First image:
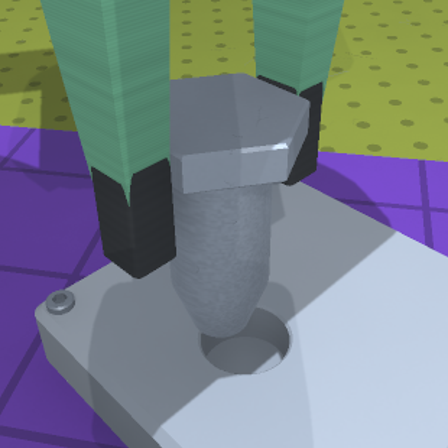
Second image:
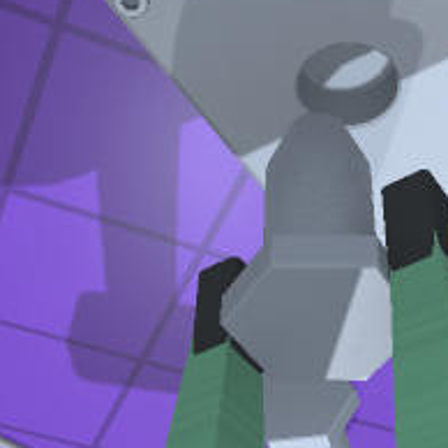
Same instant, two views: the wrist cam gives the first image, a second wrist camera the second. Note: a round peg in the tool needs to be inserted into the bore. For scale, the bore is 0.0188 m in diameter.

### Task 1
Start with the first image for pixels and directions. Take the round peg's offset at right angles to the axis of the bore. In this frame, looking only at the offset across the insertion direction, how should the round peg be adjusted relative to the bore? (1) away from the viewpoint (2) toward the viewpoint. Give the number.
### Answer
1
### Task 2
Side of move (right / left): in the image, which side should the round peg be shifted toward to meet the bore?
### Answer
Right
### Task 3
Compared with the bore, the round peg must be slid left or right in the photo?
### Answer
Right
